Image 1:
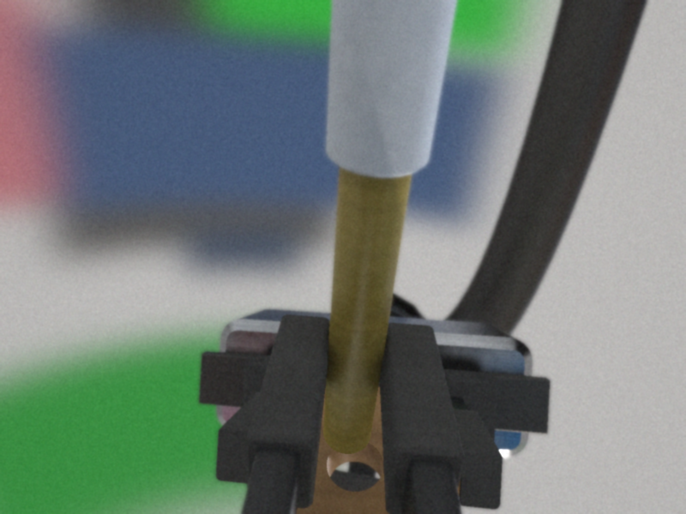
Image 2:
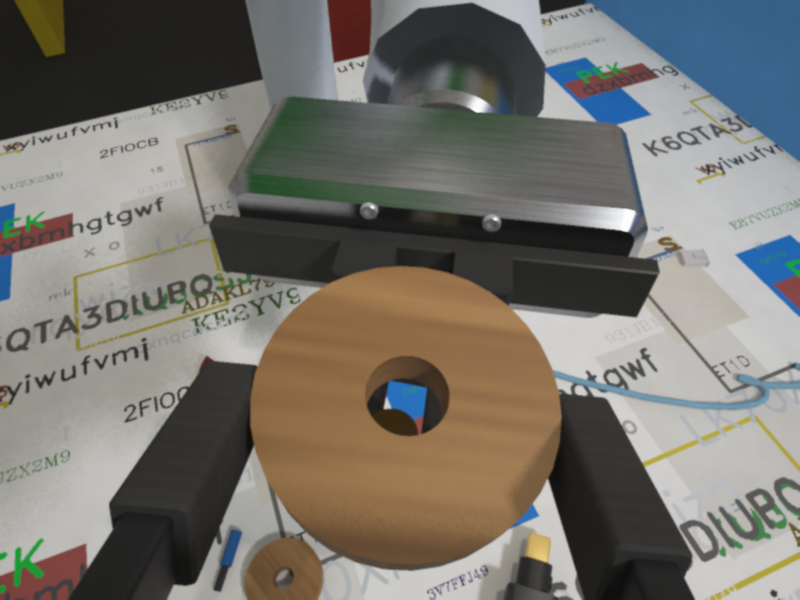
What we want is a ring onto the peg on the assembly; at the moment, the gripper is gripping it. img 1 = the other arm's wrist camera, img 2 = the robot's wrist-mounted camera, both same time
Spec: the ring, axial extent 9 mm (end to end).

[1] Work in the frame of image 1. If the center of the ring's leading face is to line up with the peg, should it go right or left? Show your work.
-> Leading end at [355, 464], peg at [347, 432]
Gap along the axis ≈ 11.6 mm
Pushed straight on, it lands at [359, 433]
Its miss has a component of 12.2 px right
Scale that way ≈ 4.66 px/mm
Offset = 12.2 / 4.66 = 2.6 mm
Answer: left
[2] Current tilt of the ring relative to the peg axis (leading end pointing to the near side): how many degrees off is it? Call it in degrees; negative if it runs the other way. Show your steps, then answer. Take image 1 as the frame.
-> Leading end at [355, 464]
10 mm back along its center line: [354, 488]
If it were straight, that would be at [352, 487]
The difference has a component of 0.2 px to the near side
At about 4.01 px/mm, that's 0.2 / 4.01 = 0.0 mm
Its rear end leans asin(0.0 / 10) = 0° that way
Answer: 0
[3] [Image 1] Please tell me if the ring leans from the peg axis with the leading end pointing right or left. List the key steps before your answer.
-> Leading end at [355, 464]
10 mm back along its center line: [354, 488]
If it were straight, that would be at [352, 487]
The difference has a component of 3.0 px right
At about 4.17 px/mm, that's 3.0 / 4.17 = 0.7 mm
Its rear end leans asin(0.7 / 10) = 4° that way, so its leading end points left
Answer: left
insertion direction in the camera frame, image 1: [0.06, -0.81, -0.58]
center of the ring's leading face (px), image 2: [403, 414]
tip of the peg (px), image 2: [390, 434]
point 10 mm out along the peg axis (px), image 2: [388, 416]
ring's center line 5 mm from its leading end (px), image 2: [405, 404]
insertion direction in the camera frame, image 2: [0.02, 0.51, 0.86]
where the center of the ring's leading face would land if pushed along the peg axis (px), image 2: [404, 435]
